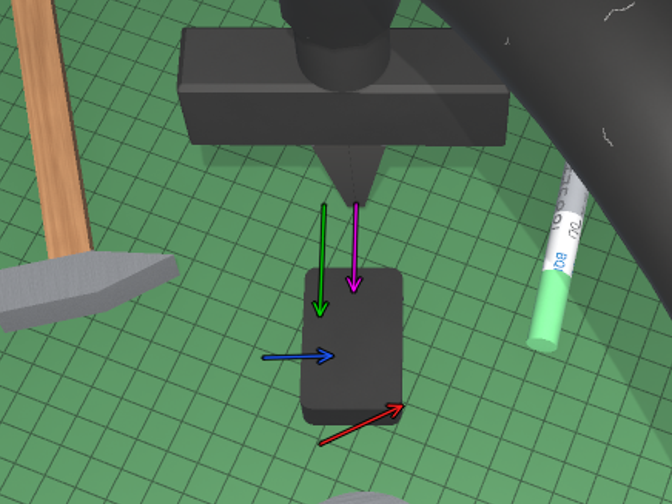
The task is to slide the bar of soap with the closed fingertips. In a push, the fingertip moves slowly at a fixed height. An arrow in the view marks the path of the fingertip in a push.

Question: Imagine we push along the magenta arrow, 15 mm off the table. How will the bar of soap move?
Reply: It slides along with almost no turn.

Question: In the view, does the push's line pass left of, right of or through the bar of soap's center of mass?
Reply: Through it

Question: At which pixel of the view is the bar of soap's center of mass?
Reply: (353, 345)

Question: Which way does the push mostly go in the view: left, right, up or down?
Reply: down

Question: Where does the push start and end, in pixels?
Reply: From (356, 203) to (353, 290)
